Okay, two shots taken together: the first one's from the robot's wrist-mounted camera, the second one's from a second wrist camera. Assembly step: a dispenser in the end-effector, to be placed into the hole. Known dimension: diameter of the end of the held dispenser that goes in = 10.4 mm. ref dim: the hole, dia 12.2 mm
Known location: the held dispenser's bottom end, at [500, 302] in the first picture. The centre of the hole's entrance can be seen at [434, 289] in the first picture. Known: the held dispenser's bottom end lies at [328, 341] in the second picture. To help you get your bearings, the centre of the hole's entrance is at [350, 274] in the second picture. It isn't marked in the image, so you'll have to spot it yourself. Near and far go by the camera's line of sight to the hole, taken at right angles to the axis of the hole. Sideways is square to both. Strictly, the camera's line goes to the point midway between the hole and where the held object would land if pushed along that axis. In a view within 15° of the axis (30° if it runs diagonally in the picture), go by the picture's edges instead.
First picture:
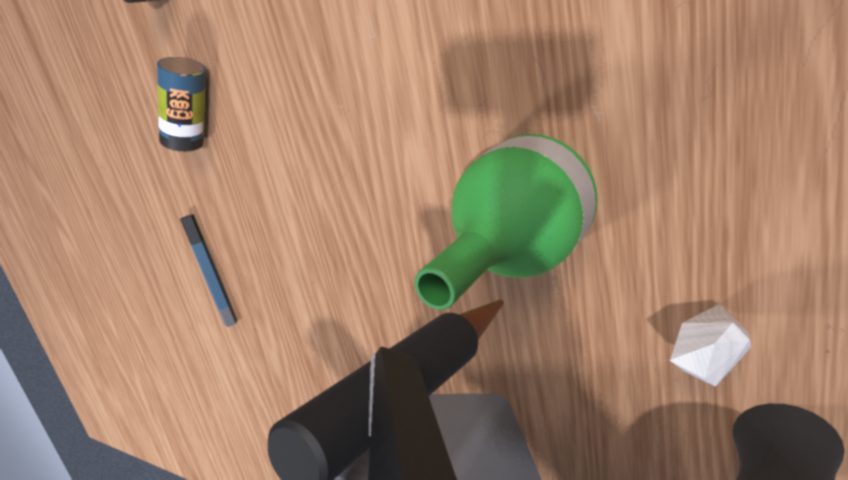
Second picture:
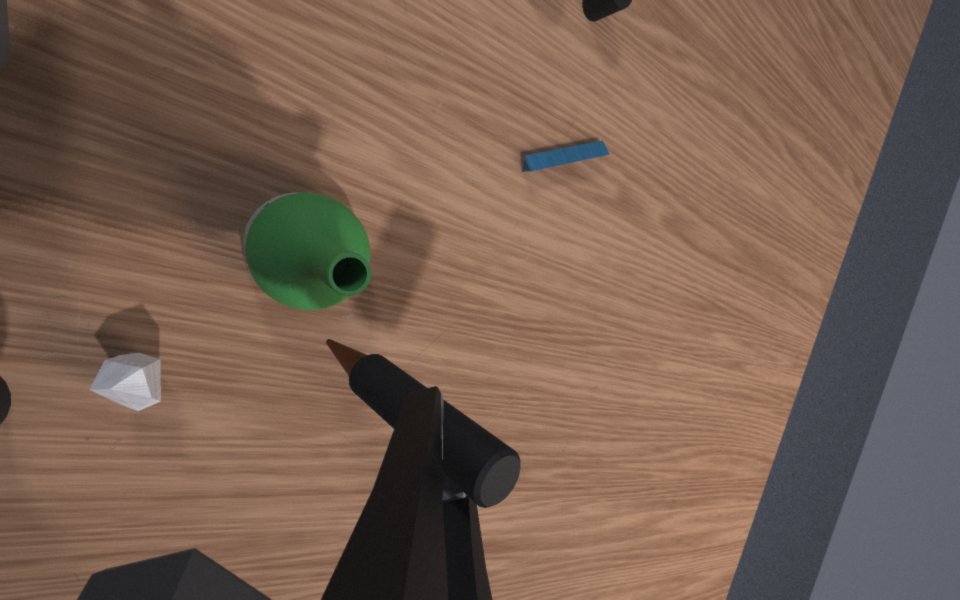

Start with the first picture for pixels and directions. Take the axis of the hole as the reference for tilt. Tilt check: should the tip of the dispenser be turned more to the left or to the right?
left
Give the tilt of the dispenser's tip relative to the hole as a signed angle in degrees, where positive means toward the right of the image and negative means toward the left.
+7°
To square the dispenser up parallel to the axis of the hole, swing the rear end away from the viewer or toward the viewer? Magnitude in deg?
away, 9°
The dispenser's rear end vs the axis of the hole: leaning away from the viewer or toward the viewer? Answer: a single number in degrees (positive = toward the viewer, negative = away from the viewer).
9
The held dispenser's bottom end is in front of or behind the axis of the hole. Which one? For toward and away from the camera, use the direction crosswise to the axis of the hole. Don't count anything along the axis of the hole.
in front
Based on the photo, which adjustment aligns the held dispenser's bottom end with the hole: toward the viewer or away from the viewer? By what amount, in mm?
away, 17.2 mm
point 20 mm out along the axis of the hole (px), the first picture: [400, 320]
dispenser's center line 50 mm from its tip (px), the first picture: [413, 369]
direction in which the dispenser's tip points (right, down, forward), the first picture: [0.51, -0.21, 0.83]
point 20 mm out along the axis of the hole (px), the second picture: [367, 283]
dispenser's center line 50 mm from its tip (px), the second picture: [404, 403]
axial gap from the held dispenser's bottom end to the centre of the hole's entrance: 2.1 mm
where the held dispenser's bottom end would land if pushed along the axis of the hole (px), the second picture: [327, 340]
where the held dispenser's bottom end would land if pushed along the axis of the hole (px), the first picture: [503, 299]
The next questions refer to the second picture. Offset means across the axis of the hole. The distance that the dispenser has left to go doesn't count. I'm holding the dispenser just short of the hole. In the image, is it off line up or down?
down
